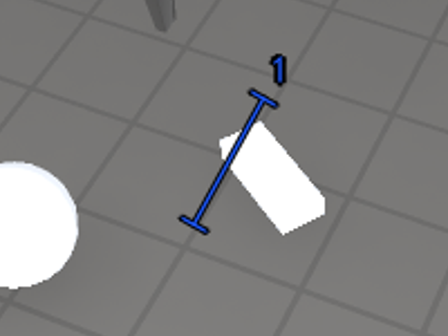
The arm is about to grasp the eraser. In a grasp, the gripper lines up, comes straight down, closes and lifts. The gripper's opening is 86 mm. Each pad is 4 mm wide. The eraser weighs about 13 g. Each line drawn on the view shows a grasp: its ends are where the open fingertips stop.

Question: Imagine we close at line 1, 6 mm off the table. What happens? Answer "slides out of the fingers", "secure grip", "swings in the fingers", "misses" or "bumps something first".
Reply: slides out of the fingers
